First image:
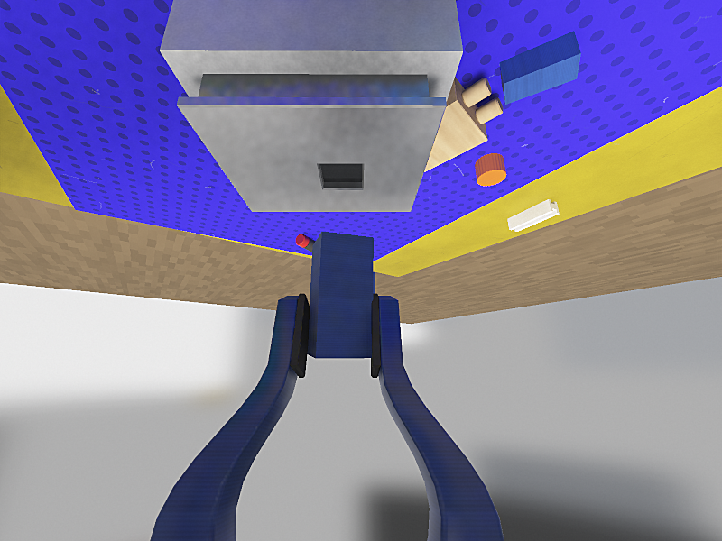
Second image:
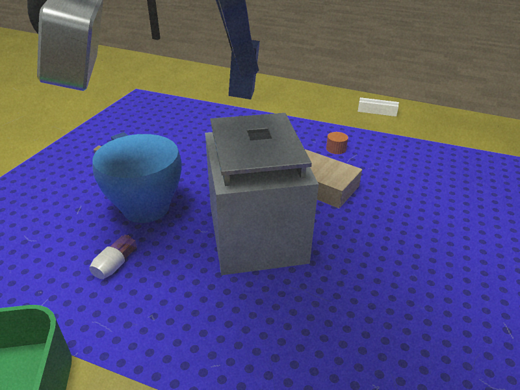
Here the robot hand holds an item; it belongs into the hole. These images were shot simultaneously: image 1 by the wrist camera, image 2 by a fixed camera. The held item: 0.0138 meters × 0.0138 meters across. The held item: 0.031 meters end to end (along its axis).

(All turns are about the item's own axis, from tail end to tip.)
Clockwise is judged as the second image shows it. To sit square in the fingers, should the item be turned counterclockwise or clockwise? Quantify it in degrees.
18 deg counterclockwise
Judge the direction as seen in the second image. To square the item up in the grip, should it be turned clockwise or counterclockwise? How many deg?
18 deg counterclockwise
